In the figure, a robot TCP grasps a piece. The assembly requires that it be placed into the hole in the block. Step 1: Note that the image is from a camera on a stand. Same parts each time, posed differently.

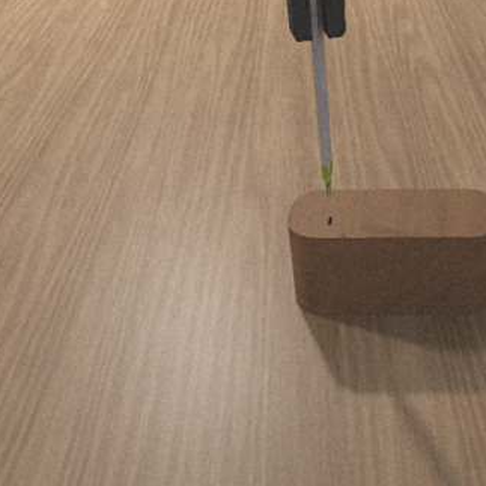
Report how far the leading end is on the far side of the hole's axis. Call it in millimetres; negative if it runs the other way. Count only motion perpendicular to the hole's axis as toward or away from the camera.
1.1

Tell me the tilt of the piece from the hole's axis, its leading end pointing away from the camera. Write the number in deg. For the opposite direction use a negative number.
-1

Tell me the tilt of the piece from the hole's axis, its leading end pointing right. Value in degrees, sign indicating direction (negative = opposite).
0

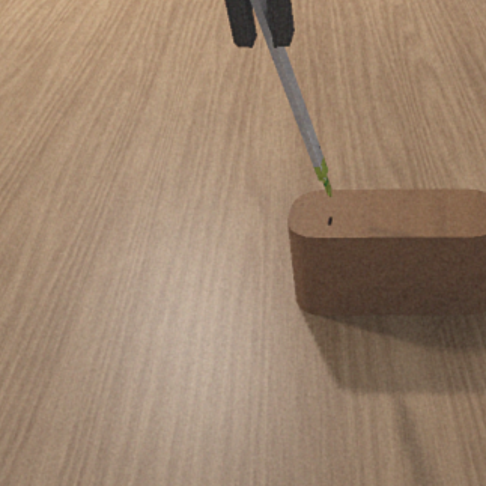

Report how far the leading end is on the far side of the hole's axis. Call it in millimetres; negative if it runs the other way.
0.5

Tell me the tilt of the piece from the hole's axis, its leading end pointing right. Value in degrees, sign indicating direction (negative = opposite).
13

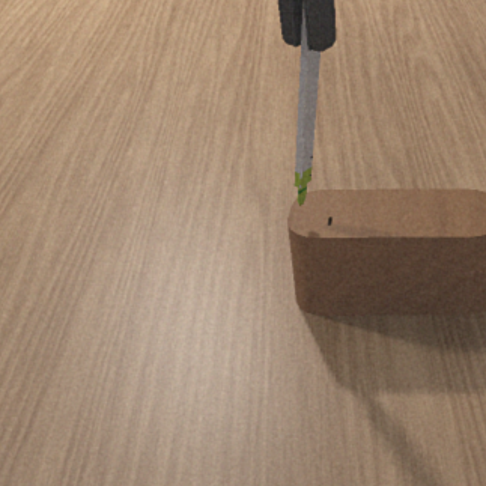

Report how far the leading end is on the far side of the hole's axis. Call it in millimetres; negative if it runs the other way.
1.9

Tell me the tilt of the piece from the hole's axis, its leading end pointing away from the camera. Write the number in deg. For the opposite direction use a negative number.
0

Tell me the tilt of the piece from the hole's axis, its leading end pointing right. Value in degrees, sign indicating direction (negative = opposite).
-7

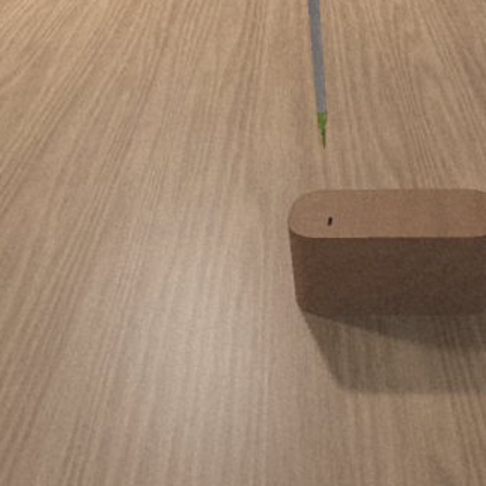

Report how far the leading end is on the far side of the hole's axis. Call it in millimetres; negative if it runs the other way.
0.2

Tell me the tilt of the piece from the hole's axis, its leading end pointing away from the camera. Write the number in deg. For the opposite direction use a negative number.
0

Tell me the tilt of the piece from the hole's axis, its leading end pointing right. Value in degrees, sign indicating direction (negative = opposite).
0

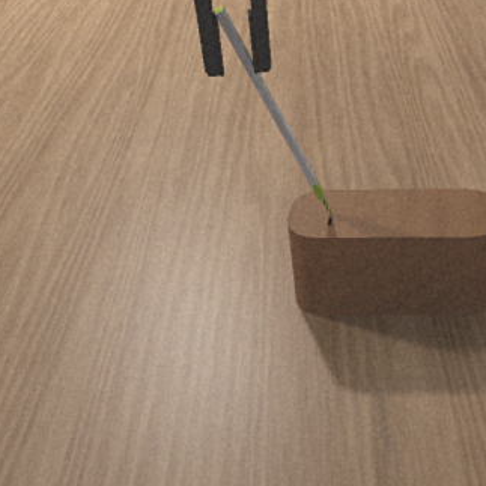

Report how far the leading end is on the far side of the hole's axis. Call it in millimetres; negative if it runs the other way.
3.6

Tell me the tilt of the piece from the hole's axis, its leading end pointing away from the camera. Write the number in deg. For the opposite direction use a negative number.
-5

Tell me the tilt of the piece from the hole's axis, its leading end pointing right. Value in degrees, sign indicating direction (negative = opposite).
21

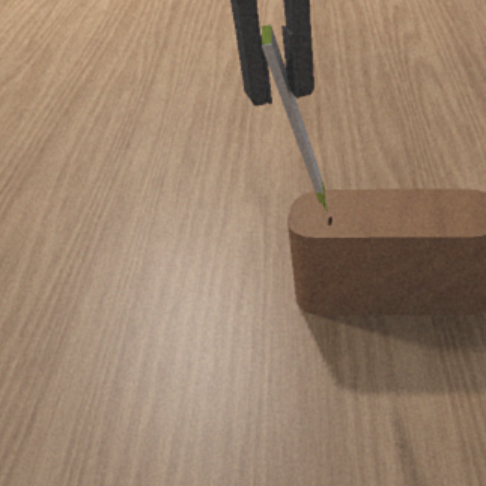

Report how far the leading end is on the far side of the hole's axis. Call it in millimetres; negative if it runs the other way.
-5.4

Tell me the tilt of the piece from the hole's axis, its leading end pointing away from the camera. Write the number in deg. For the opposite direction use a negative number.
21

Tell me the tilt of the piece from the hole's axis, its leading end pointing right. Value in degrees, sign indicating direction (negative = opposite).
8

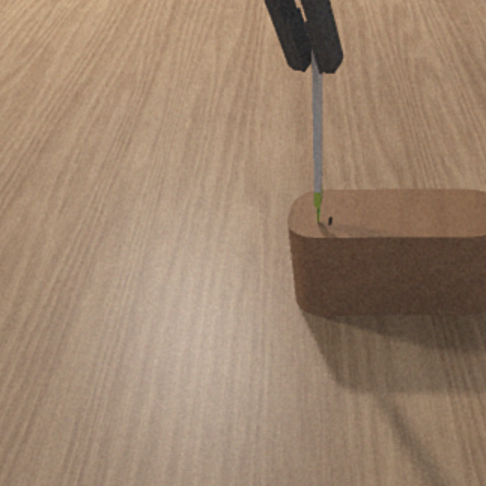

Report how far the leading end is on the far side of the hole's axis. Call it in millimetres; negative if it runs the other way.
-0.6

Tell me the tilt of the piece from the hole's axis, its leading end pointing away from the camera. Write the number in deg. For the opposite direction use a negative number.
0

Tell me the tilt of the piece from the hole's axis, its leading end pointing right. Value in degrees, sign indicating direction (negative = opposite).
-4

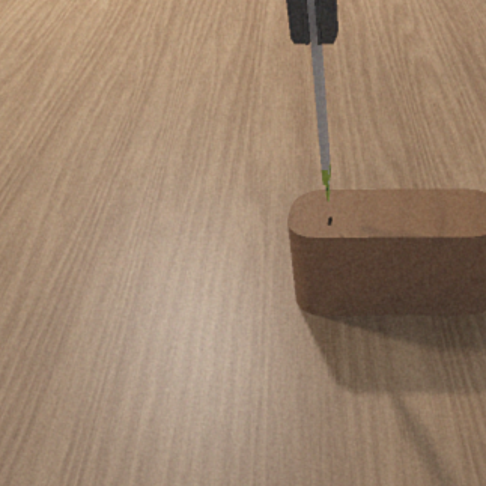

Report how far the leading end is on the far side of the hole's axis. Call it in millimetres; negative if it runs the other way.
0.0

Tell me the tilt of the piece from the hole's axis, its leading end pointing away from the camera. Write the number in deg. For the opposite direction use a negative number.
0

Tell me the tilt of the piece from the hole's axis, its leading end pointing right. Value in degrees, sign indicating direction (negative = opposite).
0
